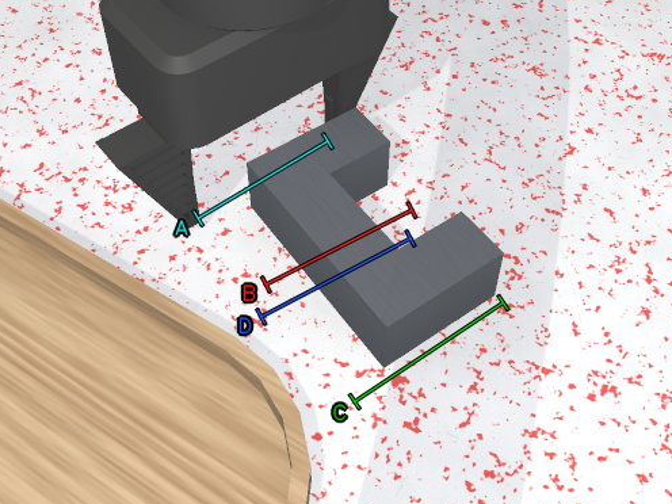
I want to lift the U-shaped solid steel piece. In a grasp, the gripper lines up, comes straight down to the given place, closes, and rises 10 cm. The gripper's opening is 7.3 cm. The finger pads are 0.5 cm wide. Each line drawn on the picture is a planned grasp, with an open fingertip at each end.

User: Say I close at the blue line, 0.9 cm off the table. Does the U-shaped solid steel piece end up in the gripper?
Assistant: Yes.
